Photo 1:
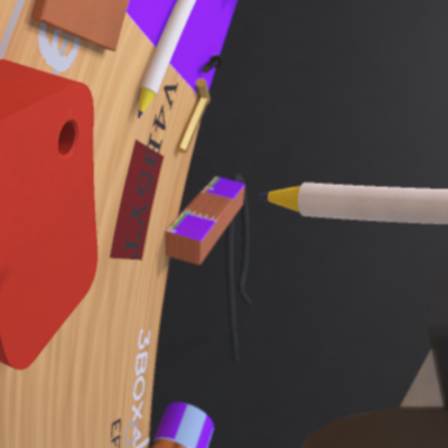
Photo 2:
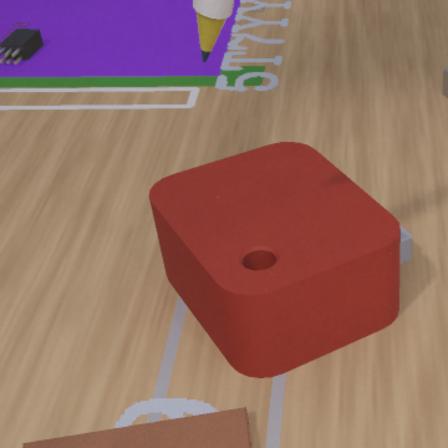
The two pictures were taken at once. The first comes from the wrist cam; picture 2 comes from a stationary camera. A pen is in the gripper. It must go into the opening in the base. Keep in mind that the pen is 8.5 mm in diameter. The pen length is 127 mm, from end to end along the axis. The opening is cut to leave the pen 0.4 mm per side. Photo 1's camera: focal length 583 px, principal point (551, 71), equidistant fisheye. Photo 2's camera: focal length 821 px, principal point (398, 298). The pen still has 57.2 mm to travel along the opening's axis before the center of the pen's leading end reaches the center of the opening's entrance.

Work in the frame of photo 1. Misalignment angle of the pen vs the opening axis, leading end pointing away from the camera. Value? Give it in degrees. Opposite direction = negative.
16.0

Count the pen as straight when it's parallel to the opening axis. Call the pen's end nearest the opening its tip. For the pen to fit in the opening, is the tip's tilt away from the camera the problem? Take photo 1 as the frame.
Yes

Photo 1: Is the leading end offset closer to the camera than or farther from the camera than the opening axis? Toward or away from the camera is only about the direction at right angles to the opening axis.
farther

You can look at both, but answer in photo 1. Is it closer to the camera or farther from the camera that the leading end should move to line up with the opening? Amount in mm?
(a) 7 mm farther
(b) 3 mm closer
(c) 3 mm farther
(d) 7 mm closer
d
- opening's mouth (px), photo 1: (68, 139)
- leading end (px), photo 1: (258, 195)
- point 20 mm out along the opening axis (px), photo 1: (127, 157)
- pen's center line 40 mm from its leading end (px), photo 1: (402, 205)
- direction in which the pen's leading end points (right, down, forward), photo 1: [-1.00, -0.01, -0.01]
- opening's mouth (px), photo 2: (259, 257)
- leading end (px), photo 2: (204, 61)
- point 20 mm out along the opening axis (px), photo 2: (251, 196)
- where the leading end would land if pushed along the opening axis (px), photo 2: (233, 257)
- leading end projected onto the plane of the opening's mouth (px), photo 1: (79, 145)

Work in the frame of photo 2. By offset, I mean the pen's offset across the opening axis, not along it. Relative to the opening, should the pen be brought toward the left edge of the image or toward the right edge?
It should be brought toward the right edge.
